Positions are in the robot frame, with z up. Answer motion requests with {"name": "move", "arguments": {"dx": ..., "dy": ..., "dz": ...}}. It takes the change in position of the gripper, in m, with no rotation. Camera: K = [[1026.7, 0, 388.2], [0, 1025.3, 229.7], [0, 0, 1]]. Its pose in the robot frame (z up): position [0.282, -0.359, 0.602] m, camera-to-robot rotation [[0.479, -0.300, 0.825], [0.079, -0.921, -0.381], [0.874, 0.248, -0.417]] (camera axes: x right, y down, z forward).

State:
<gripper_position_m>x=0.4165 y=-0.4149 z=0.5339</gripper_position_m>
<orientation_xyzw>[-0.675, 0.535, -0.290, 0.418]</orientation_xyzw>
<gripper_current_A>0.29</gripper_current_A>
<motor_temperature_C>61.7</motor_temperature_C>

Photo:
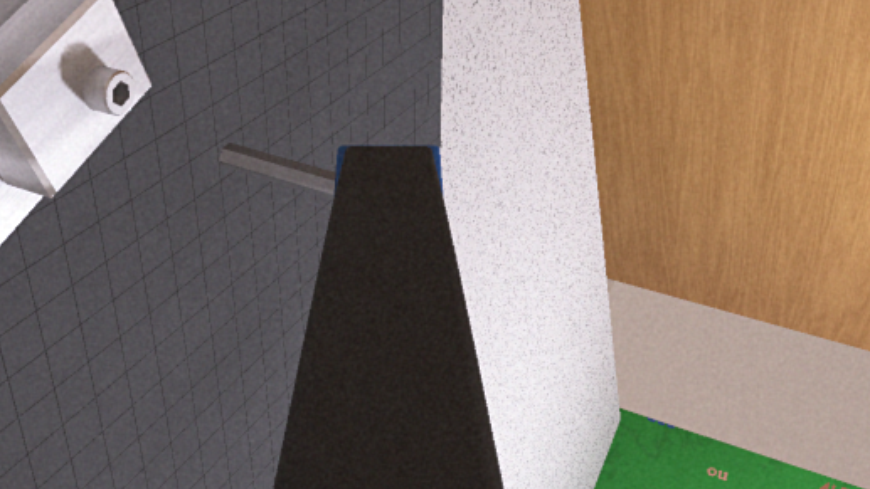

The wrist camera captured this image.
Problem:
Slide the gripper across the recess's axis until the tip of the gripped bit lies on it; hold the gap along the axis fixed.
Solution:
{"name": "move", "arguments": {"dx": 0.0040, "dy": 0.0045, "dz": 0.0000}}
